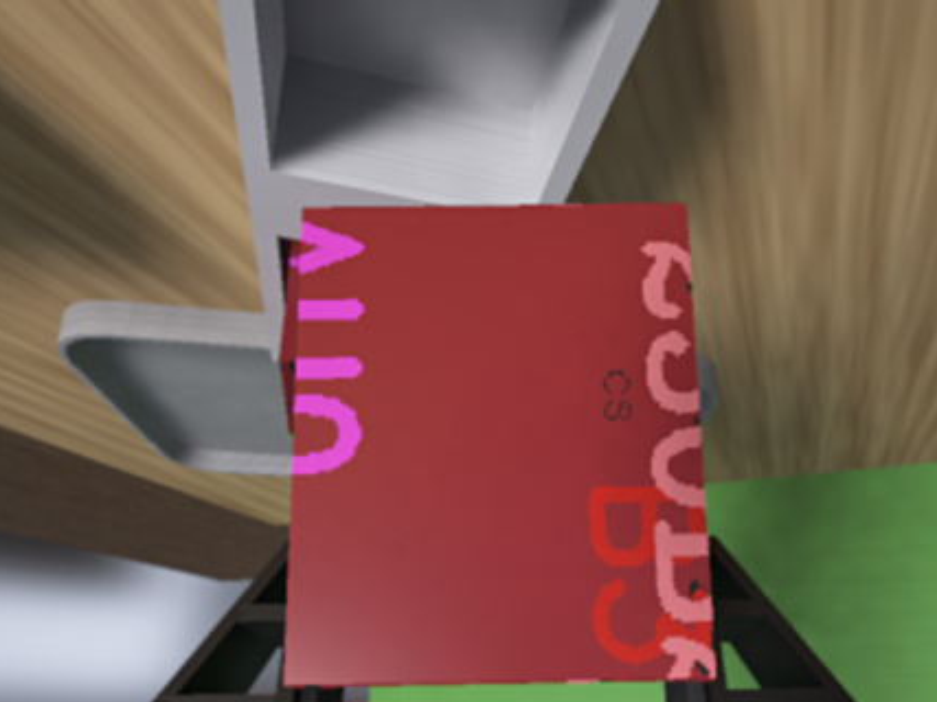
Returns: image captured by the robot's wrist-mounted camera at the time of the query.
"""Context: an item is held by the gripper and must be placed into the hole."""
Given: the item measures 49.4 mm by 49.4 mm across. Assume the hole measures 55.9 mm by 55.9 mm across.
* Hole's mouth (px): (422, 92)
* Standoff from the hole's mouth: 42 mm
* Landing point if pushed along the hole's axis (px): (505, 87)
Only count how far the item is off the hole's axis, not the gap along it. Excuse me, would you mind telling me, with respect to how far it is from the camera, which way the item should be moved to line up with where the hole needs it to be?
Farther from the camera
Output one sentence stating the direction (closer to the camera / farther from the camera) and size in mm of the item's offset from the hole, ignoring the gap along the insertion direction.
The item is 3 mm closer to the camera.
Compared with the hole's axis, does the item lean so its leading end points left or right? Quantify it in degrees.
3 degrees left
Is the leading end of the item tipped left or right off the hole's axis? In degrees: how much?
3 degrees left
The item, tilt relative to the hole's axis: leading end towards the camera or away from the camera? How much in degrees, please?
5 degrees towards
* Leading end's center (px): (499, 296)
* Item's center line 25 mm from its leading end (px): (501, 445)
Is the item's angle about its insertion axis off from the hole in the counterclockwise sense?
Yes.
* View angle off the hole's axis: 44 degrees
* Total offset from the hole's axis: 15 mm
